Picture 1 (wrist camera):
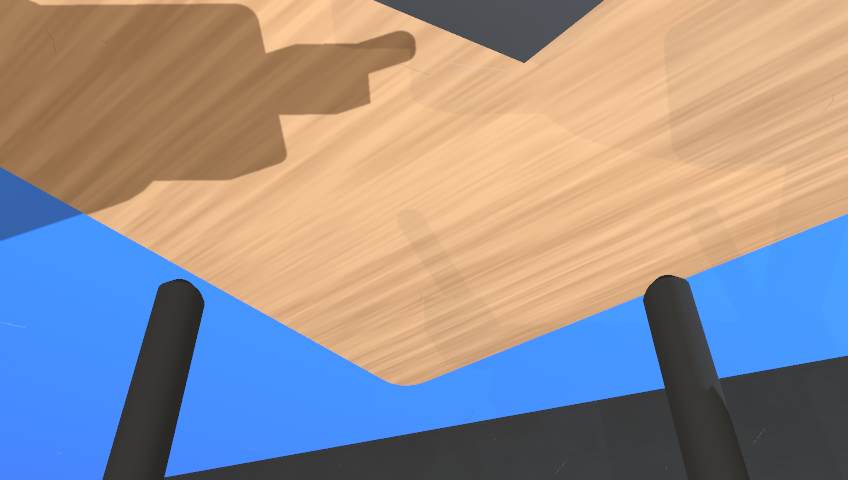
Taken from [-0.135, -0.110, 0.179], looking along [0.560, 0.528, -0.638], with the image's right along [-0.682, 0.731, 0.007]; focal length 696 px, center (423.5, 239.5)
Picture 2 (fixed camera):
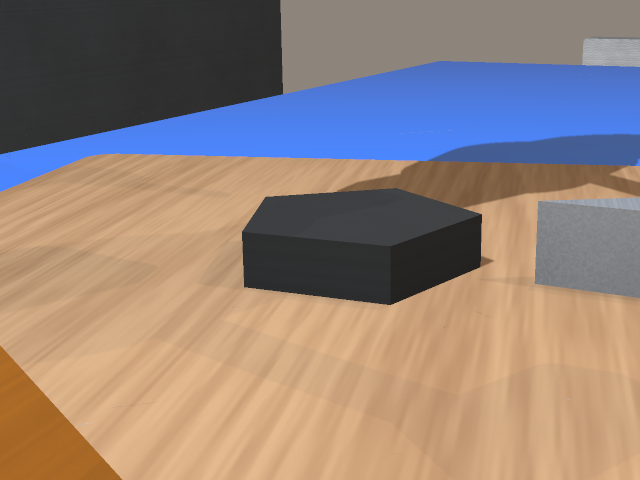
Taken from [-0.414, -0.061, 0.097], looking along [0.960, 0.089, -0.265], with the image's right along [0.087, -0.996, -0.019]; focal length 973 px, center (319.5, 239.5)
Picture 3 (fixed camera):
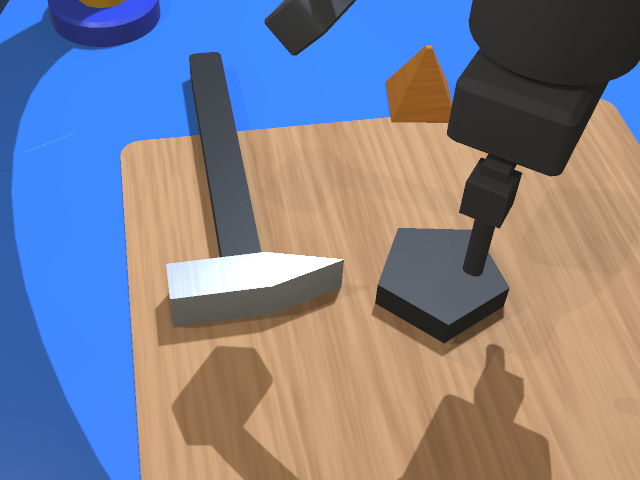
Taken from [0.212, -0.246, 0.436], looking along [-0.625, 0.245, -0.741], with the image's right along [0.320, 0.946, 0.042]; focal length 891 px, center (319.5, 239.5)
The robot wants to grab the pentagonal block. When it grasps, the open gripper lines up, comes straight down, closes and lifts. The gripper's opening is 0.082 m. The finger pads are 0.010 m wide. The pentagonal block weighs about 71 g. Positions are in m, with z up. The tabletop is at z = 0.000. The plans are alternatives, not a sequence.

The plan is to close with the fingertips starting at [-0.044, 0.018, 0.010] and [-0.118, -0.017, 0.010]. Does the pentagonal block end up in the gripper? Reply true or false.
false

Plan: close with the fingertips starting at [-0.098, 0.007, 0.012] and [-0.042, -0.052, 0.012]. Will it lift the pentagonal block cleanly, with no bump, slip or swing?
No.

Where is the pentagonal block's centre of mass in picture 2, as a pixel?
[355, 239]
